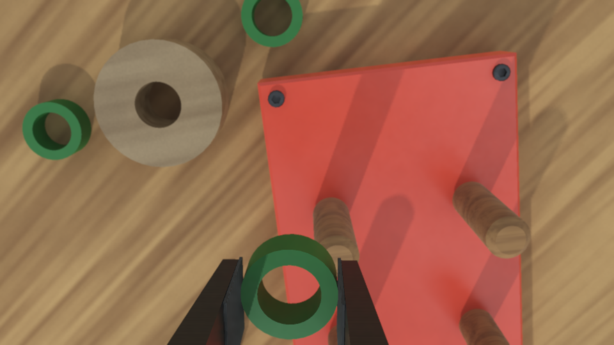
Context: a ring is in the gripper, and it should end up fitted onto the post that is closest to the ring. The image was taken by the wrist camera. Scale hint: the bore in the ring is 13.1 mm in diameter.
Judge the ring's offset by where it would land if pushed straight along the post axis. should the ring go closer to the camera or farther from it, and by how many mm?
farther from the camera, 8.3 mm
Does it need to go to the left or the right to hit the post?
right
